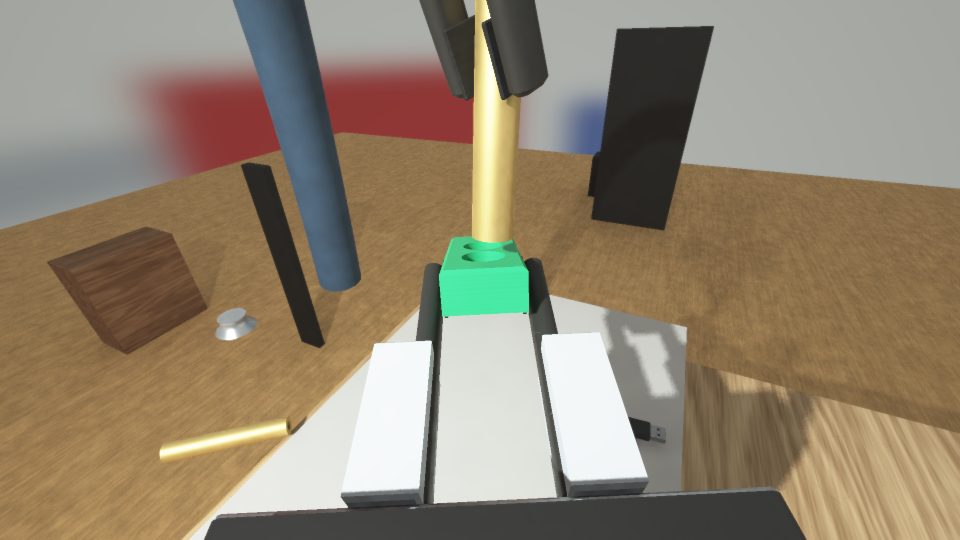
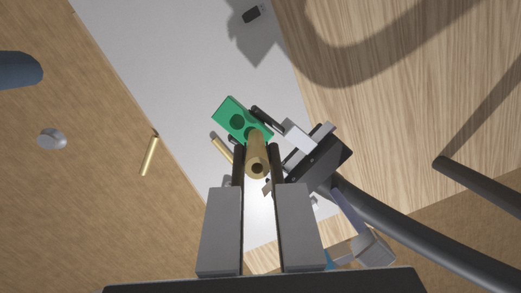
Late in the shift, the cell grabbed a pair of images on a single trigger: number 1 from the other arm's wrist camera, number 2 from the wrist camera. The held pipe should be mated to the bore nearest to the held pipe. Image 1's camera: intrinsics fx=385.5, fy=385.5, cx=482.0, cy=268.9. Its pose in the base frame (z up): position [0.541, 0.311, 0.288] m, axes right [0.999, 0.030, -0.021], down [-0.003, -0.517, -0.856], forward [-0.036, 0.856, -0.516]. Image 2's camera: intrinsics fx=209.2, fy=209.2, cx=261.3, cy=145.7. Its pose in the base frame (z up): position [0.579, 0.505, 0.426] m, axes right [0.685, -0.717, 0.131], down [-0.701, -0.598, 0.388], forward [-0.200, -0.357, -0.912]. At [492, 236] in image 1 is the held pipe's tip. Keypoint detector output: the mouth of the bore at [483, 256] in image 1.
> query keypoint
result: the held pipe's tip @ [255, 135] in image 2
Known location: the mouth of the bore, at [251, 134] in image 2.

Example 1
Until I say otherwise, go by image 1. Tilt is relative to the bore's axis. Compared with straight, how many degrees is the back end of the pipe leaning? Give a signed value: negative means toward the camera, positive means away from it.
-6.2°
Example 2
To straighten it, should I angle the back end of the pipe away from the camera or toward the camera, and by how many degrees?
Away from the camera, 6.2 degrees
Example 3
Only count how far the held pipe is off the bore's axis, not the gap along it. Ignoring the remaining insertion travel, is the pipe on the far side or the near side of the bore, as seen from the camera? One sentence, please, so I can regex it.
It is on the near side.
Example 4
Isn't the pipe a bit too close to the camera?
Yes
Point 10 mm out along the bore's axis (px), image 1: [481, 230]
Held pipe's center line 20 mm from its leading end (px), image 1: [494, 181]
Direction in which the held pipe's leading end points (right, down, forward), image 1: [-0.02, 0.93, 0.37]
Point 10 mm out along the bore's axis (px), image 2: [249, 136]
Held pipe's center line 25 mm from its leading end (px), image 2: [256, 141]
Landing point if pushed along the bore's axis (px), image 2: [256, 134]
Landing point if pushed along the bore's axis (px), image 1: [493, 258]
